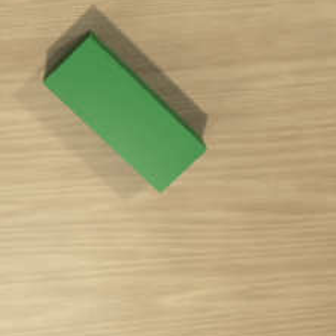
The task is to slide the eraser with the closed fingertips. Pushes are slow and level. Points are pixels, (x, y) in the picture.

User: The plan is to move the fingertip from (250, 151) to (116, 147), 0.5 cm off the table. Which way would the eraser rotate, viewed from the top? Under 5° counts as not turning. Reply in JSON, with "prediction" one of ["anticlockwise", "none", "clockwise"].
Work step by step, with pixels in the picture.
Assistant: In the picture, it goes mostly left.
The center of mass is at (124, 111).
The push's line passes below the center of mass.
Pushing left, below the center of mass, turns it clockwise.
Answer: {"prediction": "clockwise"}
